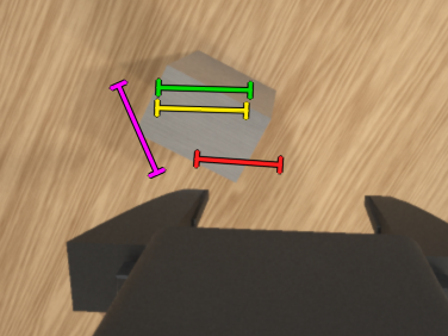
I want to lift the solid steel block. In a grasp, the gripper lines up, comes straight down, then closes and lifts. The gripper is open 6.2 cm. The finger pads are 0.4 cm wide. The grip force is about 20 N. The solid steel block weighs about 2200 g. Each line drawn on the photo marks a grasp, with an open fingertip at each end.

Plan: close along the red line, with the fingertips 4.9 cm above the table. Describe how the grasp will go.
It slips out of the fingers as they lift.
